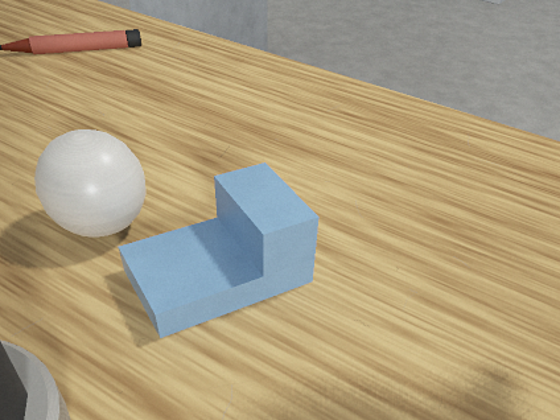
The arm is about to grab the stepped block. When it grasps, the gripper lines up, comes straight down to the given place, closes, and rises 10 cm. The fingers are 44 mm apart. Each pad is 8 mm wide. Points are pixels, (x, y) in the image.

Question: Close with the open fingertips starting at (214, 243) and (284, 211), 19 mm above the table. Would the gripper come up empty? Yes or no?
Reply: No
